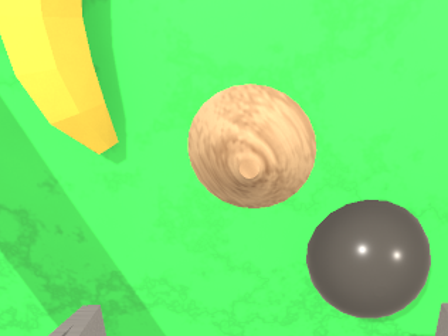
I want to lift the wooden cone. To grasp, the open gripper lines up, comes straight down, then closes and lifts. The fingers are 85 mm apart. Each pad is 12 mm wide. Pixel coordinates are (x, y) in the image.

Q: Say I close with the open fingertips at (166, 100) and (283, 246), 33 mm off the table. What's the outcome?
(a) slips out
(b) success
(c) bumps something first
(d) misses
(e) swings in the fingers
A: d
